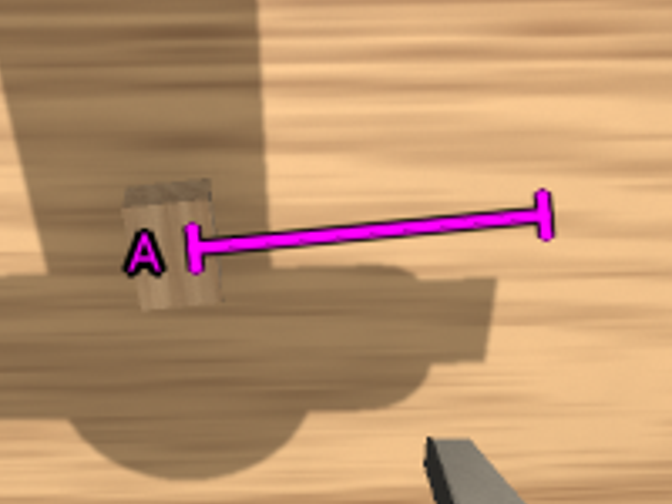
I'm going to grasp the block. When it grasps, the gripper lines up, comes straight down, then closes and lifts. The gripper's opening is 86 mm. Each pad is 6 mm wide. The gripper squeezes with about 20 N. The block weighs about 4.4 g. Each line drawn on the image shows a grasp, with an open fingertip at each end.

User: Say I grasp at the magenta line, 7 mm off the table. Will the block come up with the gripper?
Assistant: No.
